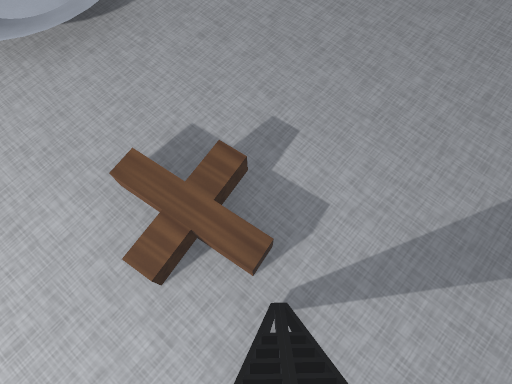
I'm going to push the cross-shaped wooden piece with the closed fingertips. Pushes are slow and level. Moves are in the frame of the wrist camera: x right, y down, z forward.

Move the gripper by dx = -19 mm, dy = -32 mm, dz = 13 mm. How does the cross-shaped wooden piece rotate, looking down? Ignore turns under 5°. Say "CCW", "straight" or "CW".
CCW
